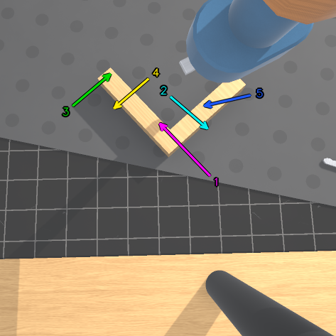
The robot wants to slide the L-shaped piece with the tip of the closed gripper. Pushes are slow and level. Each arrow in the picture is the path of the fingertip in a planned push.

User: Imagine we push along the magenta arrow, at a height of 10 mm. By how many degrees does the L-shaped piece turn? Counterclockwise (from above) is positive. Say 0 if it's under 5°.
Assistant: -21
